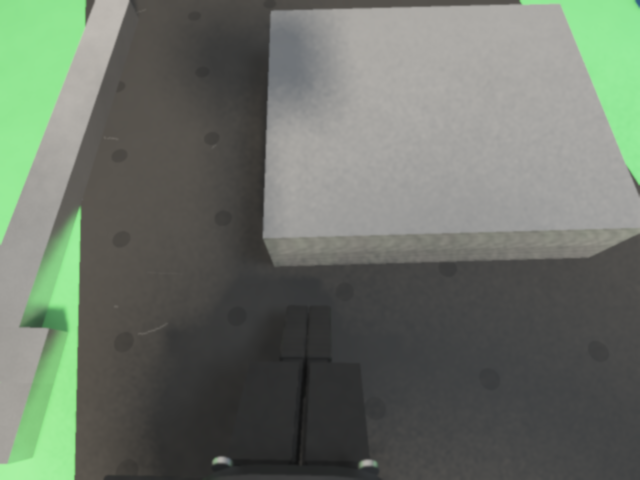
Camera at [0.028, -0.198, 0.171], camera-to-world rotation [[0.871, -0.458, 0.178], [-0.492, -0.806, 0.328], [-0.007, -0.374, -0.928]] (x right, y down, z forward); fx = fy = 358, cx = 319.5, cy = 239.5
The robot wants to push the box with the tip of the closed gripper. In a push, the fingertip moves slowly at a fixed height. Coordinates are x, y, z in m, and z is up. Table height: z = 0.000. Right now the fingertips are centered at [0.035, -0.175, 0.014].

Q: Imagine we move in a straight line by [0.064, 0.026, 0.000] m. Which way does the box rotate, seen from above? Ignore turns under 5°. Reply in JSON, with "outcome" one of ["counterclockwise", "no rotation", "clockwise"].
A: {"outcome": "no rotation"}
